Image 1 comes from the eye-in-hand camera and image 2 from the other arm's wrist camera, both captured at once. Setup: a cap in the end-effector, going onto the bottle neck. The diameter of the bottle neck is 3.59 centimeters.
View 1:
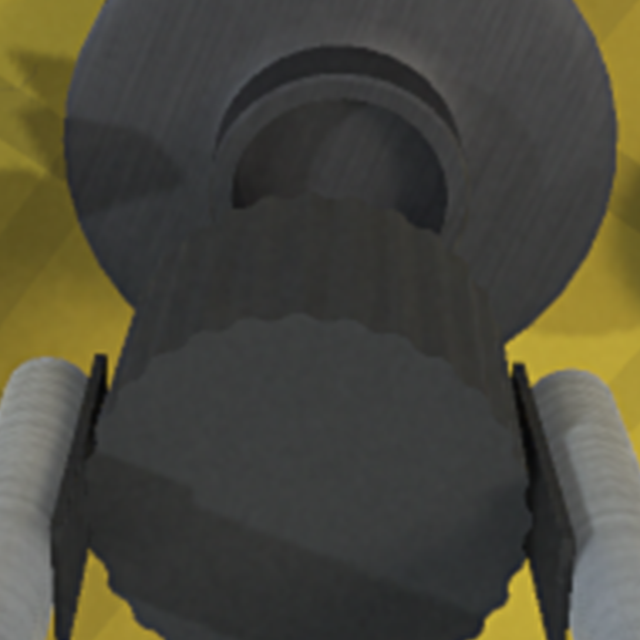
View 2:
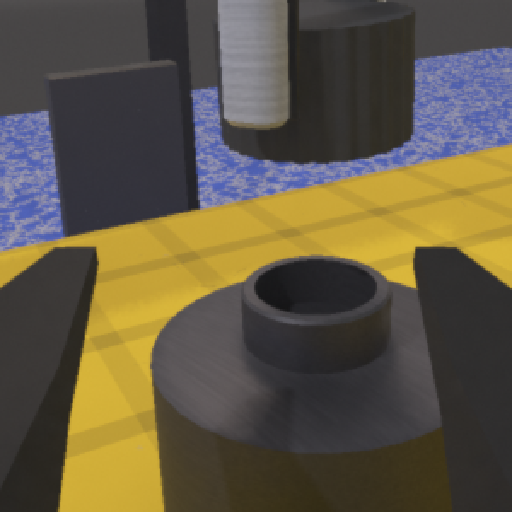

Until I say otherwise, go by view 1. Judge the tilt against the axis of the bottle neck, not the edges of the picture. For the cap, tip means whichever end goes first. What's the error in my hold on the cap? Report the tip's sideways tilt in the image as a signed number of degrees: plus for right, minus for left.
2°

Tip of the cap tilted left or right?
Right

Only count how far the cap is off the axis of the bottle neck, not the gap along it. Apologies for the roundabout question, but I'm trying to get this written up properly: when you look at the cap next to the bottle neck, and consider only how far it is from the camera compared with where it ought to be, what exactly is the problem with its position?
It's too far from the camera

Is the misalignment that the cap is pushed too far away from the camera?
Yes

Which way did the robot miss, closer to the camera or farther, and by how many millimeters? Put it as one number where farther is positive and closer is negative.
+2 mm

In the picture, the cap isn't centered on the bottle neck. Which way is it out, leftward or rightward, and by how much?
Leftward, 3 mm

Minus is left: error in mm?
-3 mm

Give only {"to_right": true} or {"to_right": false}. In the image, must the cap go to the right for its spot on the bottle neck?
{"to_right": true}
